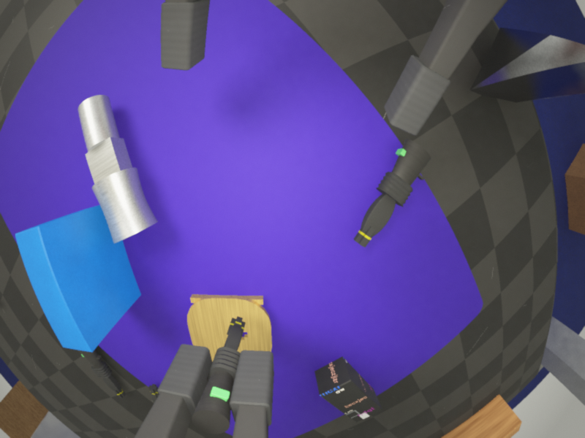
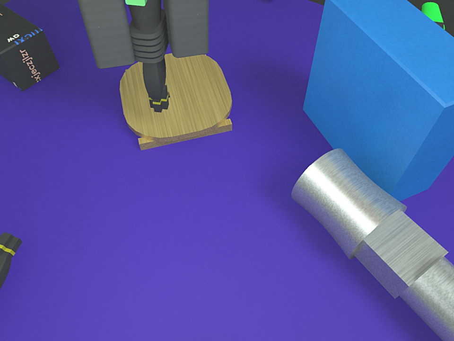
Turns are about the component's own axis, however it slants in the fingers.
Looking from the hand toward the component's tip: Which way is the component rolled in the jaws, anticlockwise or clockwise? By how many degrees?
Clockwise, 22 degrees

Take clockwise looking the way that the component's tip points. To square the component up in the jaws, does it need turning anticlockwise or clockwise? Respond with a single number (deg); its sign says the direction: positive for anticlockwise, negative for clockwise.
+22
